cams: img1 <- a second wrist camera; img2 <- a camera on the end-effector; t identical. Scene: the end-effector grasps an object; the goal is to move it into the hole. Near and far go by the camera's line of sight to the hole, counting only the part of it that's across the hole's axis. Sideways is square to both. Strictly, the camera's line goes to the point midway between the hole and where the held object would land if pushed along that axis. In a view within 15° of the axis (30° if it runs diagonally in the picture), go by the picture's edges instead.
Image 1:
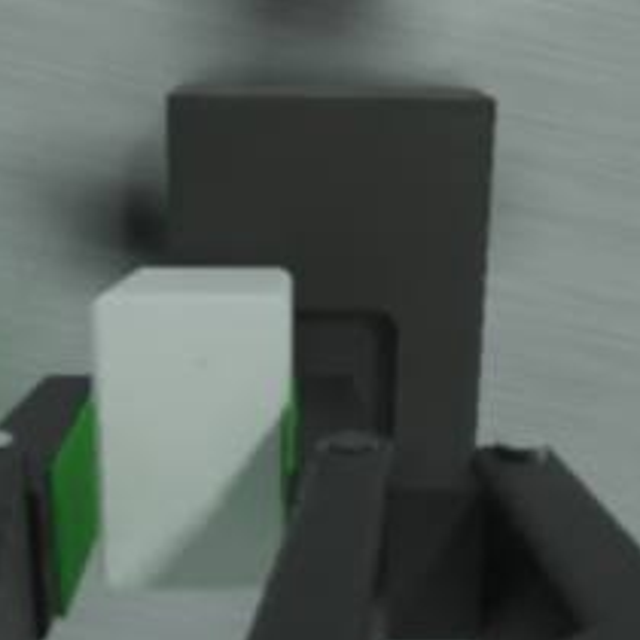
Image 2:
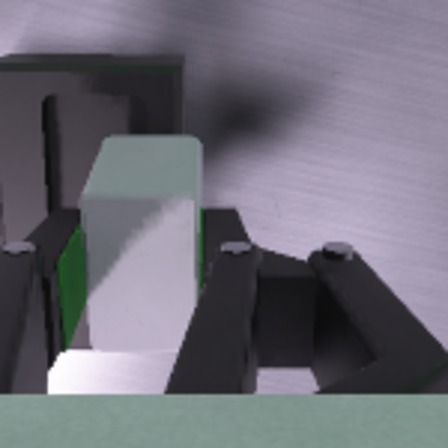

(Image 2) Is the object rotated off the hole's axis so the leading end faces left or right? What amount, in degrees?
left, 3°
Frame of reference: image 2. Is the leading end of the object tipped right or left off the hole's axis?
left
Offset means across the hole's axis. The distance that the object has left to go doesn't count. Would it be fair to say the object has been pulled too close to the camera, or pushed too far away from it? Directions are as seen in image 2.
pushed
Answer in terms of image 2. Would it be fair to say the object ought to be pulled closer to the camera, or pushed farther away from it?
pulled
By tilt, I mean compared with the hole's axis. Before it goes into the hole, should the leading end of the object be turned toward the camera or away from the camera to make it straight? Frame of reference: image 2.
away
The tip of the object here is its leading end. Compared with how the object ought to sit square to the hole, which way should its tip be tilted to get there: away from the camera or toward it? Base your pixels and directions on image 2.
Away from the camera
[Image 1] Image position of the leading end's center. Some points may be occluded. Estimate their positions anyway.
(213, 392)
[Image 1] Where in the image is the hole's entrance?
(310, 433)
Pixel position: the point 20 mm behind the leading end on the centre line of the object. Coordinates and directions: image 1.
(201, 422)
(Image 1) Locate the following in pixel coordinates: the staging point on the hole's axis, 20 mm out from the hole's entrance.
(310, 487)
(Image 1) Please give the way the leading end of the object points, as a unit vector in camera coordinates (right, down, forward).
[0.00, -0.21, 0.98]
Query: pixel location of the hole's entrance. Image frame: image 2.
(96, 173)
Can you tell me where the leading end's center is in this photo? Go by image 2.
(154, 206)
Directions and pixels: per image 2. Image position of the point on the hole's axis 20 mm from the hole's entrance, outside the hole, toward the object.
(82, 198)
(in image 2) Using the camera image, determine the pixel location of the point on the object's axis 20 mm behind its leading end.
(147, 246)
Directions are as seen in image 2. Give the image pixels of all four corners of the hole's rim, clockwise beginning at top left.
(40, 93), (146, 95), (148, 248), (49, 247)
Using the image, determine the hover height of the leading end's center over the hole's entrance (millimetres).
2.8 mm
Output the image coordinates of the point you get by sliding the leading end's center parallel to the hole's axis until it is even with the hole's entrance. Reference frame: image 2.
(155, 203)
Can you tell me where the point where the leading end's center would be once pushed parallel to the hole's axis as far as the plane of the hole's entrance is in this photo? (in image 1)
(214, 385)
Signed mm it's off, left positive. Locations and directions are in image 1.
13.5 mm
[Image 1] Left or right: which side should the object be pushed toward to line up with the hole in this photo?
right
